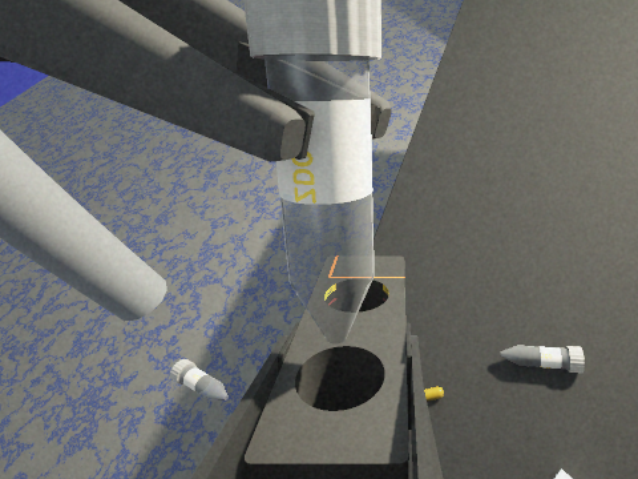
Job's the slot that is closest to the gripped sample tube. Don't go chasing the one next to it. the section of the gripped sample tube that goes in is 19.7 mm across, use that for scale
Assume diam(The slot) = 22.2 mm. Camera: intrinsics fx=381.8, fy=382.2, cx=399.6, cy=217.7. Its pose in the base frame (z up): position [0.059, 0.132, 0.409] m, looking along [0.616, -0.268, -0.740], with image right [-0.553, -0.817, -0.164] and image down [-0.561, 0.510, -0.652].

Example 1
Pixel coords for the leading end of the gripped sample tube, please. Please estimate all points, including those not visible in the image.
(336, 337)

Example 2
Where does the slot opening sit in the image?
(340, 375)

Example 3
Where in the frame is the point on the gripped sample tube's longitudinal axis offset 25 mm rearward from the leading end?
(330, 246)

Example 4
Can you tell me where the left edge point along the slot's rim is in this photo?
(295, 381)

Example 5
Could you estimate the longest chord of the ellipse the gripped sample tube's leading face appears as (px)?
20

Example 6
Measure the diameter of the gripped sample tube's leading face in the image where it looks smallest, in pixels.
12

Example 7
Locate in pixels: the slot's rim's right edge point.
(384, 369)

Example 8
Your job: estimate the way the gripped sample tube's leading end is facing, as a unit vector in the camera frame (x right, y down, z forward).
[0.00, 0.94, 0.34]

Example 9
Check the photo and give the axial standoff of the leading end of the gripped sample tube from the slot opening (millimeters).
8.7

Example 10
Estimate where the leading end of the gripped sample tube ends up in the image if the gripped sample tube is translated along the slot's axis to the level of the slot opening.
(338, 365)

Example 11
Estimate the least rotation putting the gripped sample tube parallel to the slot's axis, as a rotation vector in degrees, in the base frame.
[0, 0, 0]

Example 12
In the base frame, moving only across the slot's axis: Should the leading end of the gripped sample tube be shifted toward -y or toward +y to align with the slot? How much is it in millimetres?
0.6 mm +y

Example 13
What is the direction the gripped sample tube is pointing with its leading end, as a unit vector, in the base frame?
[-0.32, 0.39, -0.86]

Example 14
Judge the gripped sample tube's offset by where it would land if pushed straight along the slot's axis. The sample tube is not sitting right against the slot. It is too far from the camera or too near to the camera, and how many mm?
Too far from the camera, by 3.5 mm.

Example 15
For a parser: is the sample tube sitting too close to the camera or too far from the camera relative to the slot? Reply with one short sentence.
It is too far from the camera.

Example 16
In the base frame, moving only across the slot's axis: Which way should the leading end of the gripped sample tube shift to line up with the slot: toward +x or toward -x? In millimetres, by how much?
3.2 mm -x

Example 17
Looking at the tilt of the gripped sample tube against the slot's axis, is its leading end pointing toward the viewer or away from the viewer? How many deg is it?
0°
